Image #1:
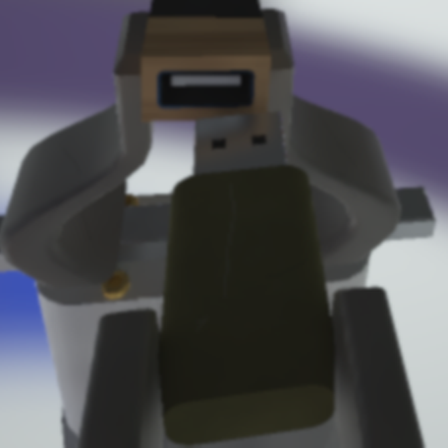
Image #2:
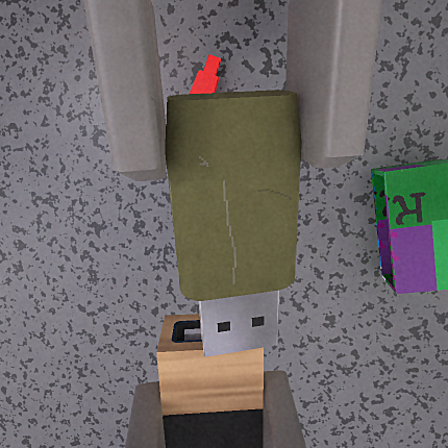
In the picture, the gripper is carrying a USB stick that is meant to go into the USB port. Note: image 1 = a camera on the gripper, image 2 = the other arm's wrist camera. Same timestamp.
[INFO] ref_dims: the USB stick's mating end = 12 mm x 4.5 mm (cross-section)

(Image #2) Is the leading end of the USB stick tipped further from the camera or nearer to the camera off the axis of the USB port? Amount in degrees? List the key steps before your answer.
Leading end at (239, 341)
30 mm back along its center line: (234, 166)
If it were straight, that would be at (236, 160)
The difference has a component of 4.9 px nearer to the camera
At about 1.29 px/mm, that's 4.9 / 1.29 = 3.8 mm
Its tail end leans asin(3.8 / 30) = 7° that way, so its leading end points further from the camera
So: Further, 7°
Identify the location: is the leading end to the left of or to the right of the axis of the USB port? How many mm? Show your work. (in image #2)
Leading end at (239, 341), USB port at (210, 329)
Gap along the axis ≈ 1.4 mm
Pushed straight in, it lands at (239, 348)
Its miss has a component of 27.9 px to the right
Scale that way ≈ 5.79 px/mm
Offset = 27.9 / 5.79 = 4.8 mm
So: Right, 4.8 mm
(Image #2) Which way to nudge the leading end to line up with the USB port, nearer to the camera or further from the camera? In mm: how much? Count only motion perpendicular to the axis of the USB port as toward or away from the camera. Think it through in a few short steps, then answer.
Image #2: leading end at (239, 341), USB port at (210, 329)
Image #1: leading end at (239, 126), USB port at (206, 89)
Let g be the gap along the axis, d the offset away from image #2's camera, and s the offset to the right in image #2
s ≈ 4.8 mm
In image #2 it looks -2.1 mm out along the axis: 0.8 g + 0.59 d - 0.03 s = -2.1
In image #1 it looks 5.4 mm out along the axis: 0.5 g - 0.86 d + 0.04 s = 5.4
Solving: g = 1.4 mm, d = -5.2 mm
So: Further, 5.2 mm
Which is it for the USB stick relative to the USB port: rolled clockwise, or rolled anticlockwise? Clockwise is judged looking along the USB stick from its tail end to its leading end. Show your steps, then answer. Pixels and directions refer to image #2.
Across its leading end, its midline runs from (202, 347) to (274, 335)
Matched to the USB port, that would run from (202, 343) to (275, 338)
So it's rolled about 7° anticlockwise
So: Anticlockwise
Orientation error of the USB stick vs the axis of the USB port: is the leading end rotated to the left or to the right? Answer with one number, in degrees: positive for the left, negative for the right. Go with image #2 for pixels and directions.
-1
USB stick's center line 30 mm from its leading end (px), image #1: (246, 322)
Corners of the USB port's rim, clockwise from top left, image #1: (160, 73), (252, 72), (250, 104), (159, 105)
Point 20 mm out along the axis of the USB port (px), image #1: (207, 179)
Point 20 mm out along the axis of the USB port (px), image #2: (206, 224)
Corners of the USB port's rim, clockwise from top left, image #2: (176, 322), (244, 319), (247, 337), (173, 341)
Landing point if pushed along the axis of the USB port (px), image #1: (238, 121)
